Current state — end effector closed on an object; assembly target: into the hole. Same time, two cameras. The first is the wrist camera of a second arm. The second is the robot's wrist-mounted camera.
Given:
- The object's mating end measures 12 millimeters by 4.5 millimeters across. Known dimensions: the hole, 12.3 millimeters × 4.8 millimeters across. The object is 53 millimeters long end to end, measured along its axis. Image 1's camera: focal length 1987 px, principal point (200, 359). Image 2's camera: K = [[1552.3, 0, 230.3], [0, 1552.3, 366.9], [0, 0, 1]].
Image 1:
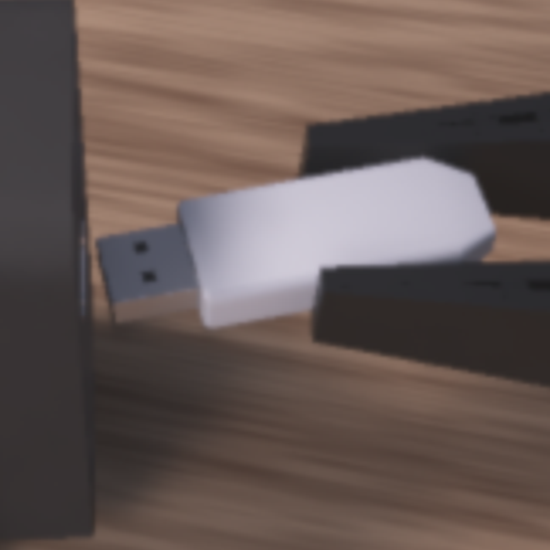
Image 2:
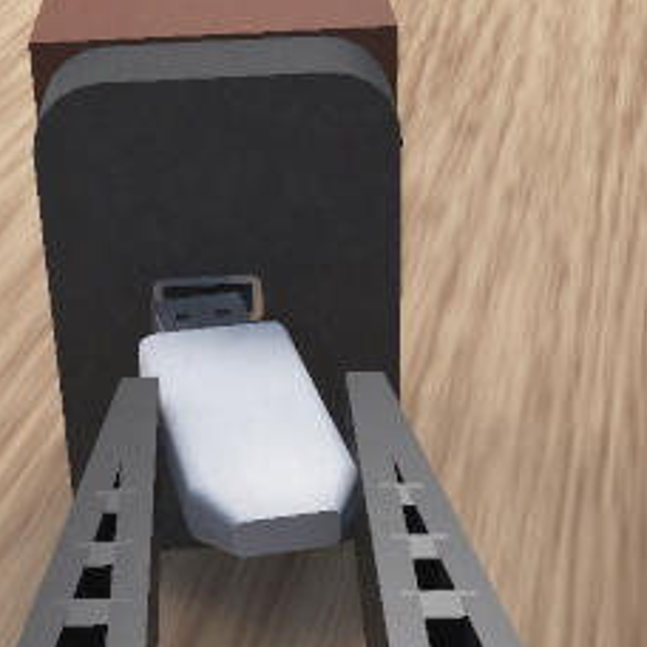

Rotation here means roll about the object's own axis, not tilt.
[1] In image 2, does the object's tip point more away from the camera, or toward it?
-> Away
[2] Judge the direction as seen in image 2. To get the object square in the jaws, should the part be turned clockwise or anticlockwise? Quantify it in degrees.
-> 0°
